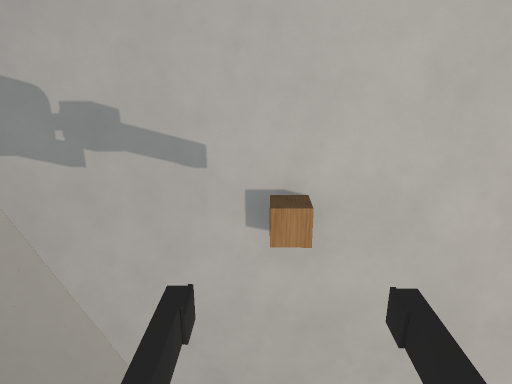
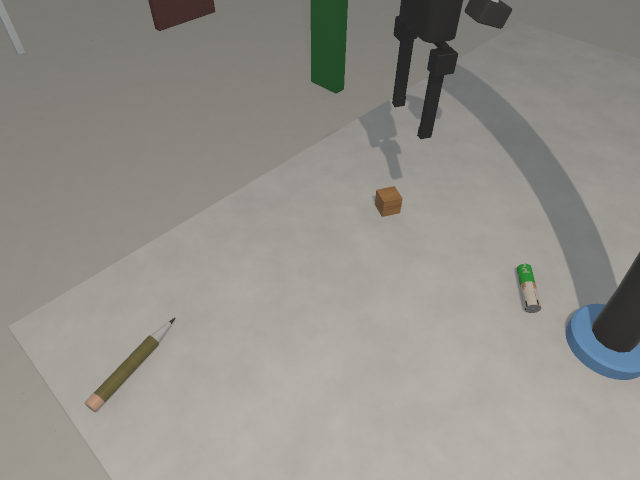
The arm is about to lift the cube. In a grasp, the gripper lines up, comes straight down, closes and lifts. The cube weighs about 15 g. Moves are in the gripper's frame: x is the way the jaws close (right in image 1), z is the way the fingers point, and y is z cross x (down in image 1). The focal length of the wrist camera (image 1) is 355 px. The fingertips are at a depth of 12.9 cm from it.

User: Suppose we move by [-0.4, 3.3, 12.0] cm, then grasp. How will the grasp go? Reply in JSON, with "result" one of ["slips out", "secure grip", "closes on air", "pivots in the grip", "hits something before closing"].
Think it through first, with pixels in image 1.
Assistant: Open fingertips: [223, 240] and [321, 241]
Their height above the table: 2.2 cm
Way in: clear.
The fingers overlap it by 0.7 cm from their tips.
Width at the pads: 2.9 cm
Once gripped, the pads press on it about 5° from head-on.
Weight: about 15 g
Center of mass: [290, 220], 1.2 cm horizontally from the middle of where it's gripped
The pads can hold that.
Answer: {"result": "secure grip"}

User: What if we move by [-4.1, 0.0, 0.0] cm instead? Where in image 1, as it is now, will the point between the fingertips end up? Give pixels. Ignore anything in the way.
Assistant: [179, 301]

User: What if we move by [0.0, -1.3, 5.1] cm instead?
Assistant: [284, 217]
